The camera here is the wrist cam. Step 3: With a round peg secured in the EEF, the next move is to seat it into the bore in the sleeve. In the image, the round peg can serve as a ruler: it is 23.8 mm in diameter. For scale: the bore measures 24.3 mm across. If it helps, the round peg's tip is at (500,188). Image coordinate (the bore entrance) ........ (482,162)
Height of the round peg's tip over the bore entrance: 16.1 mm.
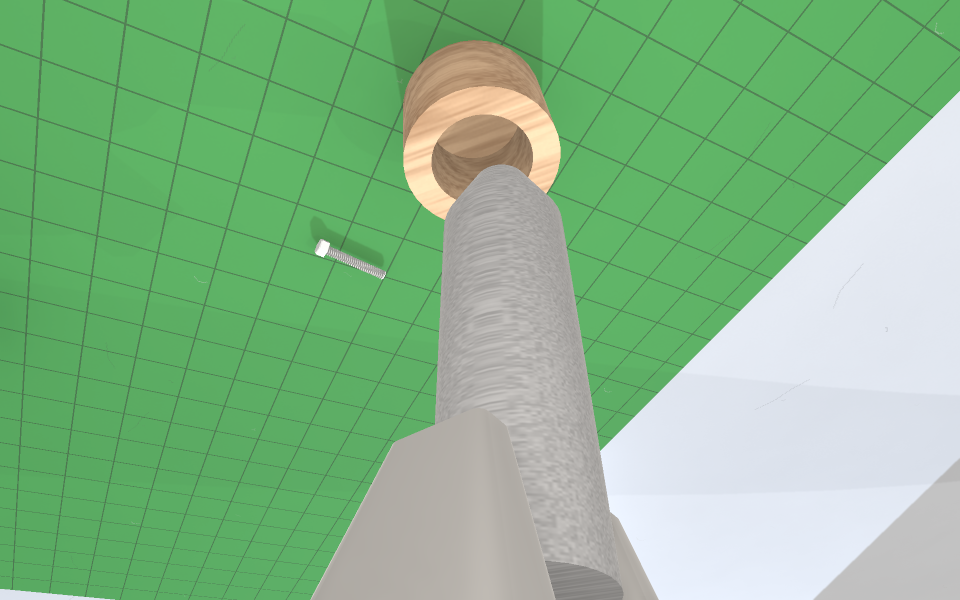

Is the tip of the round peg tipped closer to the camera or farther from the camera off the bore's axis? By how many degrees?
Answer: closer, 2 degrees

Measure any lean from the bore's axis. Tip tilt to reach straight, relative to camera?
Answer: 2° away from the camera.

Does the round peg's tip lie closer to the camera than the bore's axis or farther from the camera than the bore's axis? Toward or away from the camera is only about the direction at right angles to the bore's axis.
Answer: closer

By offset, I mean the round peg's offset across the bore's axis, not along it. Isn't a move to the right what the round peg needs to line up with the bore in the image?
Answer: No

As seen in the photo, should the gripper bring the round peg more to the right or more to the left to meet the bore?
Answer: It should bring it more to the left.
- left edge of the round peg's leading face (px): (473,192)
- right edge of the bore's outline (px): (532,151)
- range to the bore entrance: 15.5 cm
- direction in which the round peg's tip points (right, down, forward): [-0.01, -0.71, 0.71]
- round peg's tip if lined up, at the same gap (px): (489,199)
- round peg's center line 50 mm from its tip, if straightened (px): (537,359)
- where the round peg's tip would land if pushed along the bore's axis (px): (492,151)
